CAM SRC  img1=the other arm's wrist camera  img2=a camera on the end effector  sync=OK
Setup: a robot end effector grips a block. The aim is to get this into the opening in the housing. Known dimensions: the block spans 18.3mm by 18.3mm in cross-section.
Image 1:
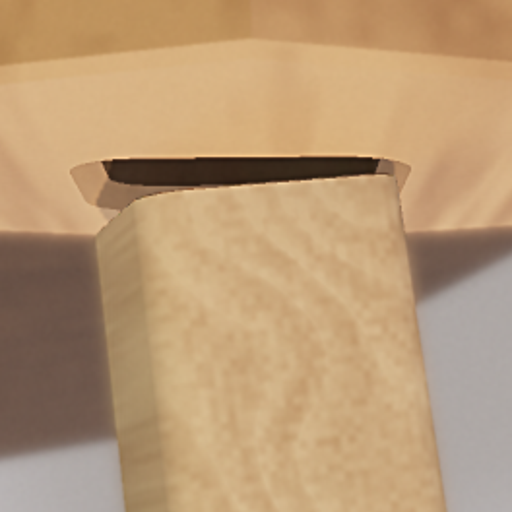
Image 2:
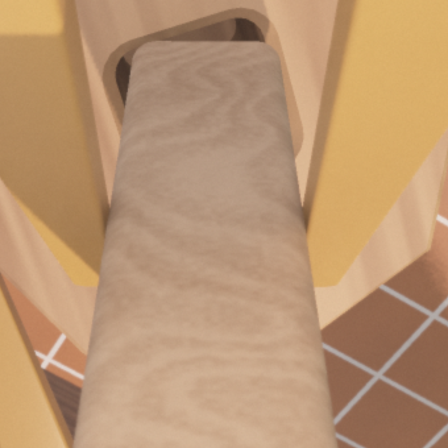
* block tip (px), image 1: (240, 207)
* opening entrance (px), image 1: (241, 186)
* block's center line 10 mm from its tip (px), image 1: (259, 352)
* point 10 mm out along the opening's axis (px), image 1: (242, 332)
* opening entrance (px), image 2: (205, 108)
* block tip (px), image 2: (206, 111)
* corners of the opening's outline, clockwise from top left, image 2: (108, 60), (258, 13), (296, 154), (154, 198)
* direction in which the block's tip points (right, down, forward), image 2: [0.00, -0.48, 0.88]
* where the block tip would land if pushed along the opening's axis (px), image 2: (204, 107)
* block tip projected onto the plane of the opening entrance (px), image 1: (240, 186)
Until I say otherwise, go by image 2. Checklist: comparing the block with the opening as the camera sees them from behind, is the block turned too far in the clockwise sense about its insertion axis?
Yes
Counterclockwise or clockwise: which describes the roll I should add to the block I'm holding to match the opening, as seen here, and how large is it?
Counterclockwise, 16°.
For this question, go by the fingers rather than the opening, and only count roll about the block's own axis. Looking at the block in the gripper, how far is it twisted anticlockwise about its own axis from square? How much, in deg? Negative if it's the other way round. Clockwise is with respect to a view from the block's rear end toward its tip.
0
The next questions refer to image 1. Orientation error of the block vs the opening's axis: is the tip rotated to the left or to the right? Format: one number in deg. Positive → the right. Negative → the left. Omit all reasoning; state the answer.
-7
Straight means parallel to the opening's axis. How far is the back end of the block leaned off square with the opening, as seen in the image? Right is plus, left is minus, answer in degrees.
7°
